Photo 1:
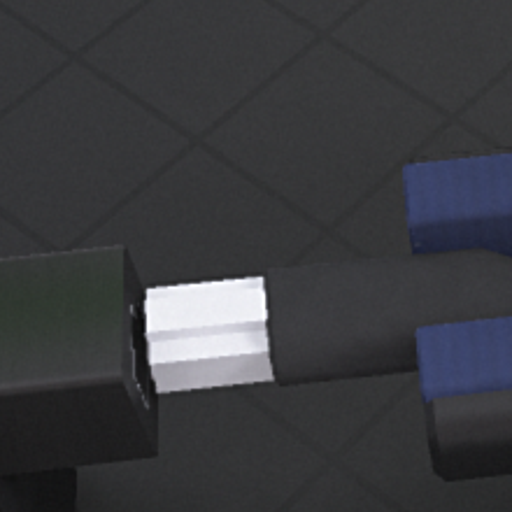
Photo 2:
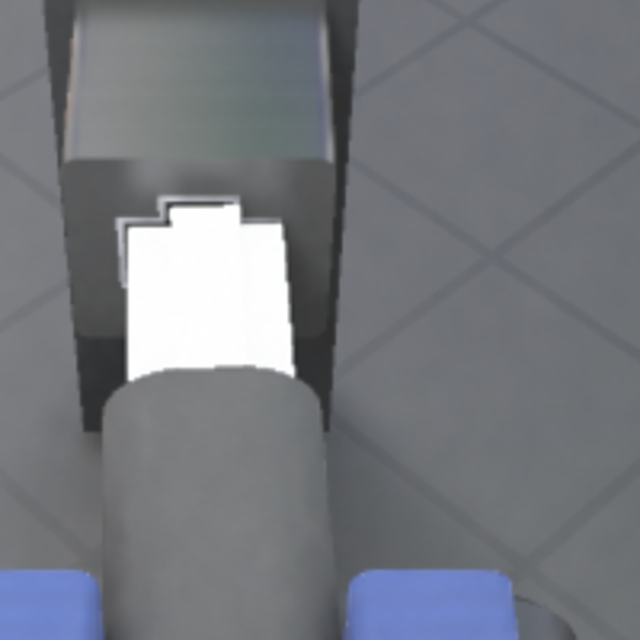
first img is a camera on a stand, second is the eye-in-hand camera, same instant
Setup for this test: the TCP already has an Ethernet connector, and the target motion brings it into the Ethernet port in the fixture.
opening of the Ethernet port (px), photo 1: (141, 352)
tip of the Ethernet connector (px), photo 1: (151, 340)
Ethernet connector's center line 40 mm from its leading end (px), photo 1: (464, 307)
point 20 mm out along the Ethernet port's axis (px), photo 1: (297, 334)
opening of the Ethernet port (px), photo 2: (199, 253)
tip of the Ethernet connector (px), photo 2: (205, 253)
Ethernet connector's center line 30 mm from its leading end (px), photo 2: (219, 589)
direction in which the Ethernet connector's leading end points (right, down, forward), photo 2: [-0.04, -0.79, 0.61]
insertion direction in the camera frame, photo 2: [0.00, -0.75, 0.66]
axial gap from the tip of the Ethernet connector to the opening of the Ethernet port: 1.6 mm
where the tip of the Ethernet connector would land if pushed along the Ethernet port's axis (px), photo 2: (205, 238)
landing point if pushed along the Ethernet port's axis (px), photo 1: (138, 342)
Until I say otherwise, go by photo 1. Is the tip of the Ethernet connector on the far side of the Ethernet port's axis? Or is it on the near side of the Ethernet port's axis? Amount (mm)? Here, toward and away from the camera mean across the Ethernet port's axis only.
near side, 1.0 mm
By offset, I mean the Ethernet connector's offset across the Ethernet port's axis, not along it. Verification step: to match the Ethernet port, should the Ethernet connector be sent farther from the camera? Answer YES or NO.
YES
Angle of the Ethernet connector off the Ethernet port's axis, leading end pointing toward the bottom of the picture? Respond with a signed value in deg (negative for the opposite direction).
0
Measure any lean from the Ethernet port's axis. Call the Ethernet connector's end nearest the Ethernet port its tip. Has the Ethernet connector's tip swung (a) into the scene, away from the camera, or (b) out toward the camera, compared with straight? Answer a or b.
b
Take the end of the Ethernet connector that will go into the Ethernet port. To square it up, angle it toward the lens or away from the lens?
Away from the lens
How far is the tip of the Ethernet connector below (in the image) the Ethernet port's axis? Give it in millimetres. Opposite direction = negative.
-1.3
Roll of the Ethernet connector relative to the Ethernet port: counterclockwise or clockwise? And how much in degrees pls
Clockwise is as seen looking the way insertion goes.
0°
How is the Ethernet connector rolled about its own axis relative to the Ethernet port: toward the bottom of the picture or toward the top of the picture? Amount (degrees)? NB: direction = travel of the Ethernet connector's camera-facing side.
0°
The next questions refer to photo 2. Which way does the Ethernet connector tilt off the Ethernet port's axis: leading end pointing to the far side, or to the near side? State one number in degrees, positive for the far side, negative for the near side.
-4
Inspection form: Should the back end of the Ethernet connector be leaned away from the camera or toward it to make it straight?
The back end should be leaned 4° toward the camera.
